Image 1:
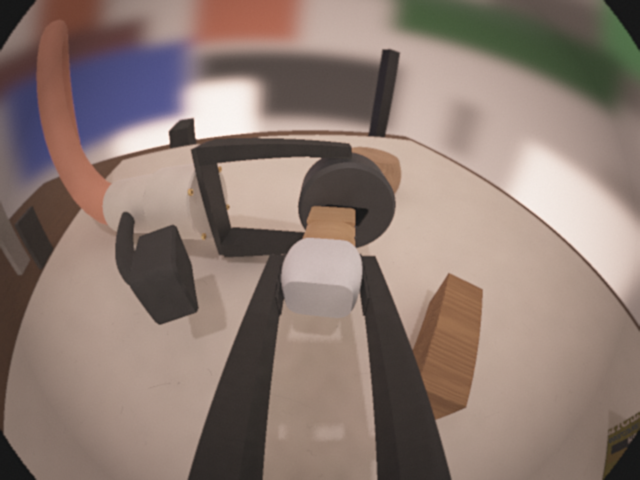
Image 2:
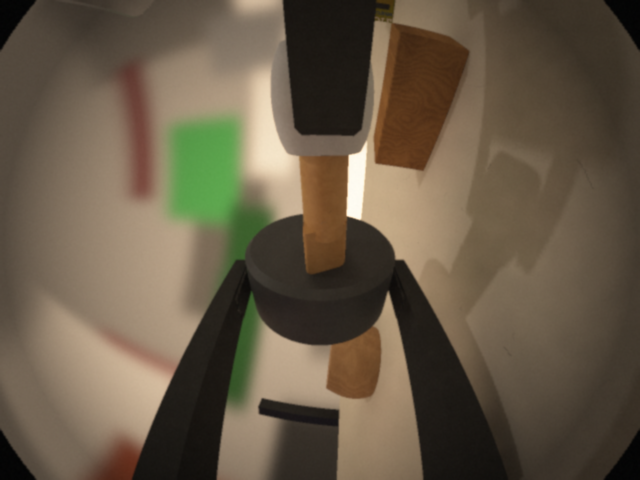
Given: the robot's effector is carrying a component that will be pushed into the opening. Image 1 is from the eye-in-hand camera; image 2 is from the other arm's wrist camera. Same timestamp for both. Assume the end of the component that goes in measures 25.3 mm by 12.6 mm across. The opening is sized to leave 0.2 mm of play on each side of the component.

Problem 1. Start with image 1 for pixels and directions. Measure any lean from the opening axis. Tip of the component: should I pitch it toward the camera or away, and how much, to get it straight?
Toward, 2.8°
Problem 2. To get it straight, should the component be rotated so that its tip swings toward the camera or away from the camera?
Toward the camera
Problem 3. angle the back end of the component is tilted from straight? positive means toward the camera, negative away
+2.8°
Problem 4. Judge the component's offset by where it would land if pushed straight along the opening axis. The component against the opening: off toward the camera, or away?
toward the camera
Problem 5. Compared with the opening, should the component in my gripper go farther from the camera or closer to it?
It should go farther from the camera.
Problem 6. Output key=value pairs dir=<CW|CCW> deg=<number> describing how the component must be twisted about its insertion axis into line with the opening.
dir=CW deg=5.6
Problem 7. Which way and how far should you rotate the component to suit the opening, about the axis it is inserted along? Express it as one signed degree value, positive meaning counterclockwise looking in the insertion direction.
-5.6°
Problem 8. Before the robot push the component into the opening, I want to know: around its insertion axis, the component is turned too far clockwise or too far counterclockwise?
Too far counterclockwise
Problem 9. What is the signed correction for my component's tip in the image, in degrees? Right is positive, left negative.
-6.3°
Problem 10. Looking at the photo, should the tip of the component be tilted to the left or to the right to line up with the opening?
To the left.
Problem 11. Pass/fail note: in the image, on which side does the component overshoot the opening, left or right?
Left
